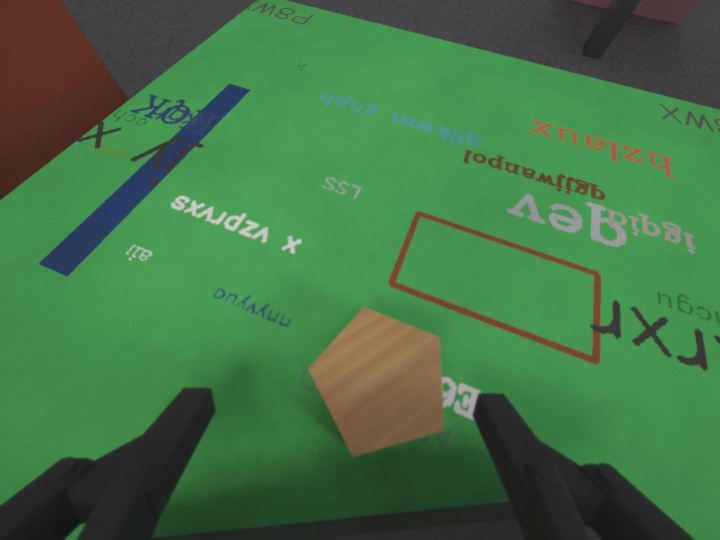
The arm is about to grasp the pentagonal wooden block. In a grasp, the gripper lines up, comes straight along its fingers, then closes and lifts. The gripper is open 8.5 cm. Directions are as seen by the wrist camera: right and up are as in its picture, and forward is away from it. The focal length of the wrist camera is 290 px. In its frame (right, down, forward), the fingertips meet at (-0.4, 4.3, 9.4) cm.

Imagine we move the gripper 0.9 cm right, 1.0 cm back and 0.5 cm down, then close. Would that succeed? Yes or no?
No

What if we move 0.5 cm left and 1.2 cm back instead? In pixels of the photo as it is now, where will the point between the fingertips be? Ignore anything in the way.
(324, 422)
